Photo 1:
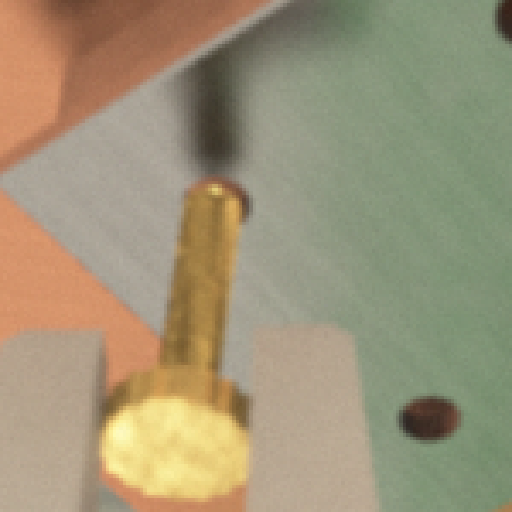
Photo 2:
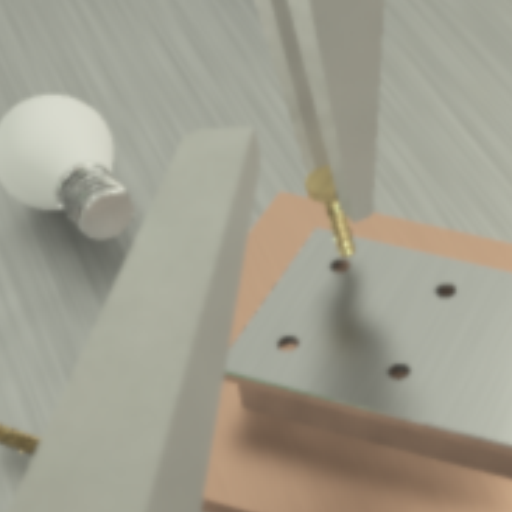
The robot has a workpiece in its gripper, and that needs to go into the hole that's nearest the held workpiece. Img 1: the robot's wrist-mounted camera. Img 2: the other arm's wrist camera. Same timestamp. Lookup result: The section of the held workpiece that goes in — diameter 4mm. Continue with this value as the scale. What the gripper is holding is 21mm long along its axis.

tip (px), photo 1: (212, 207)
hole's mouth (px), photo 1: (216, 205)
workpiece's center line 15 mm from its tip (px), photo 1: (188, 376)
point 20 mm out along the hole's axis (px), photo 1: (206, 409)
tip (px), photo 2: (347, 251)
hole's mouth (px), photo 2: (340, 265)
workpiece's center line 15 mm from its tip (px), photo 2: (332, 200)
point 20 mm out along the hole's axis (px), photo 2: (330, 196)
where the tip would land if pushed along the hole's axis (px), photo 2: (348, 261)
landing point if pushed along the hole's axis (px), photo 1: (214, 179)

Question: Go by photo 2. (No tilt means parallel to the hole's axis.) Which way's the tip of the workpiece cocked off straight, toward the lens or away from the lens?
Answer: Toward

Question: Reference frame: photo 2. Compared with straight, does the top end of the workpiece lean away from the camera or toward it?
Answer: away

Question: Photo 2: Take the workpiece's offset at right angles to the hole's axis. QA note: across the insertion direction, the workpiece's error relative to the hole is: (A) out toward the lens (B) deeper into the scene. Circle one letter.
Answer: B

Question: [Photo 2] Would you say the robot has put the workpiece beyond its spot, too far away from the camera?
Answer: Yes

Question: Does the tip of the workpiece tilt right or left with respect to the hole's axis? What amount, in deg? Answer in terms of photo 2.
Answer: 6 deg right

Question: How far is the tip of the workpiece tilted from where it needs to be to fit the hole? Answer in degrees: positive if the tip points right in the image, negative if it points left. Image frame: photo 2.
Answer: +6°

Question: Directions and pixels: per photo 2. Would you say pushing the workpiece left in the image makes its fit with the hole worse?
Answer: No

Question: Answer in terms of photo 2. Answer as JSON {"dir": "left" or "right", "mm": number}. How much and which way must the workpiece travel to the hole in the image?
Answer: {"dir": "left", "mm": 2.0}

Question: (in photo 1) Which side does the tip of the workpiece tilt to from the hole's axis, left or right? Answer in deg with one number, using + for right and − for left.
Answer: 4
